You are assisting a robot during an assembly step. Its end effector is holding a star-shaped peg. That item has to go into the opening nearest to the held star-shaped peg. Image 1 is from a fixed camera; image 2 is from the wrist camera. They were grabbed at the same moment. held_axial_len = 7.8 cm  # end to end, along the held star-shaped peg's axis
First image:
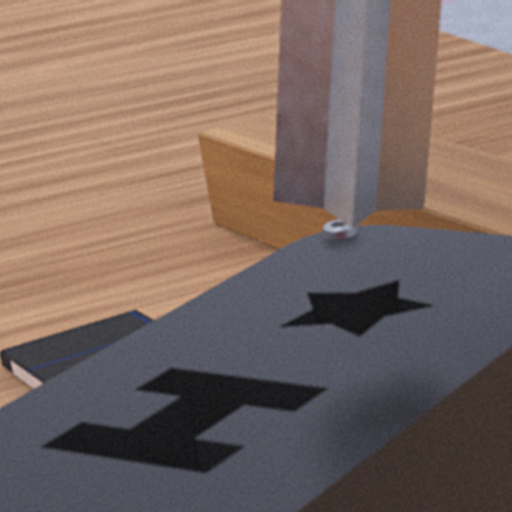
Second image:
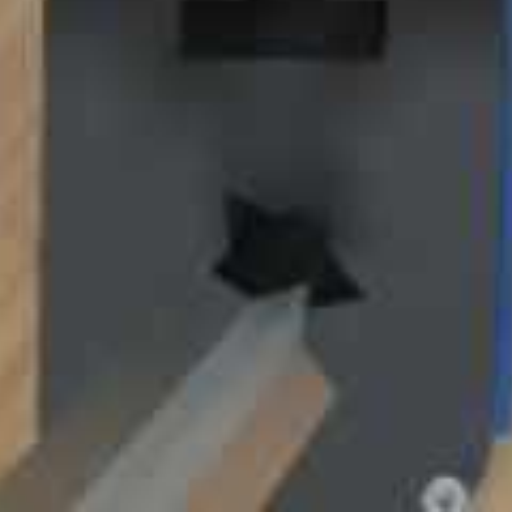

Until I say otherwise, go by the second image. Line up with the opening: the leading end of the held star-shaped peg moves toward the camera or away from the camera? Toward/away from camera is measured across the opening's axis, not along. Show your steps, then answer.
The second image: tip at (253, 353), opening at (278, 267)
The first image: tip at (348, 195), opening at (356, 307)
Let g be the gap along the axis, d the offset away from the second image's camera, and s the offset to the right in the second image
s ≈ 0.6 mm
In the second image it looks 8.9 mm out along the axis: 0.45 g + 0.89 d = 8.9
In the first image it looks 15.5 mm out along the axis: 0.94 g + 0.2 d + 0.28 s = 15.5
Solving: g = 15.9 mm, d = 2.0 mm
Final answer: Toward
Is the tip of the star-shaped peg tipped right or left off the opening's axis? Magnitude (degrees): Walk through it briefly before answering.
Tip at (253, 353)
20 mm back along its center line: (170, 453)
If it were straight, that would be at (216, 457)
The difference has a component of 44.7 px left
At about 9.98 px/mm, that's 44.7 / 9.98 = 4.5 mm
Its rear end leans asin(4.5 / 20) = 13° that way, so its tip points right
Final answer: 13° right
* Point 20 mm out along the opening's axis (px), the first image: (335, 170)
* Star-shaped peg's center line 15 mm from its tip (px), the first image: (354, 92)
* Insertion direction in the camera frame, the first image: [0.07, 0.91, 0.42]
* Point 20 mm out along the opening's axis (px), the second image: (247, 354)
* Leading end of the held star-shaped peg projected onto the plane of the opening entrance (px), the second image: (277, 284)
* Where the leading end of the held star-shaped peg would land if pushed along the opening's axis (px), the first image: (364, 302)
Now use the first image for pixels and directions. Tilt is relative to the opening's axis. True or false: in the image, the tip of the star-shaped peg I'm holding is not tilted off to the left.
False
